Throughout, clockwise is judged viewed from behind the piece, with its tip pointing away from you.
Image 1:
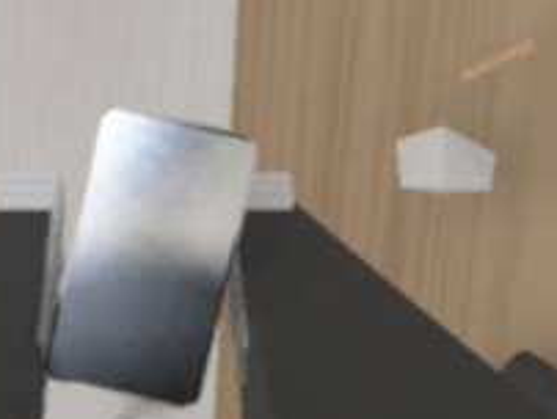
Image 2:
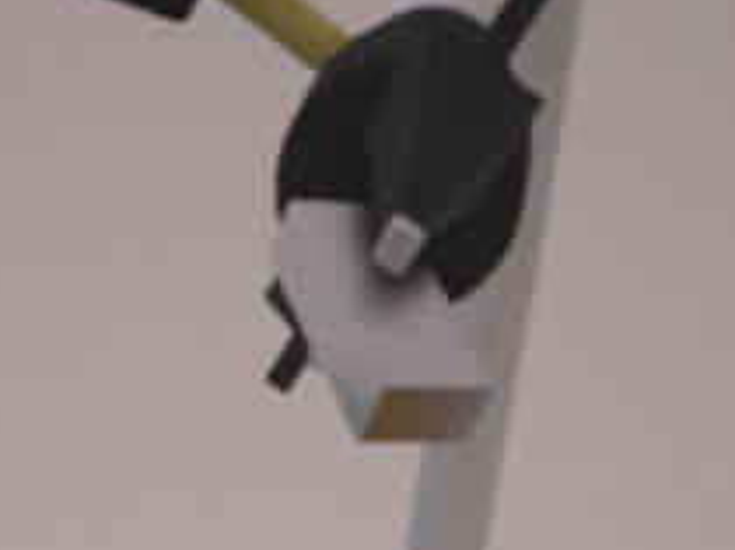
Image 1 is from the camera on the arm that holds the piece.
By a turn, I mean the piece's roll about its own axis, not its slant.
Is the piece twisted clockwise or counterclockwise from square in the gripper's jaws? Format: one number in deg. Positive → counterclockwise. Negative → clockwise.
-12.9
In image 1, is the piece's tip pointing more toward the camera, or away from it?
Away
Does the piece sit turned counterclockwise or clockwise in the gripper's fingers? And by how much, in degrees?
Clockwise, 12.9°
